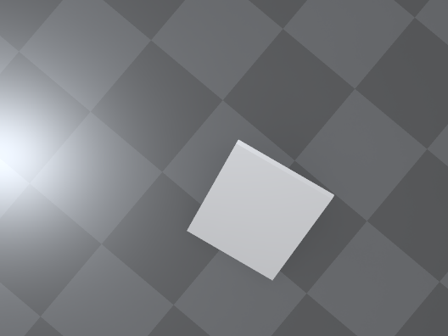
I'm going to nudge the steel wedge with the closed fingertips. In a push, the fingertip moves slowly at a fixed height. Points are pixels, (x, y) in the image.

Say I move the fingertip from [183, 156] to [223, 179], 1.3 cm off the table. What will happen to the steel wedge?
It slides along with almost no turn.

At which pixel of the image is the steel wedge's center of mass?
[261, 202]

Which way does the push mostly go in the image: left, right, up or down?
right
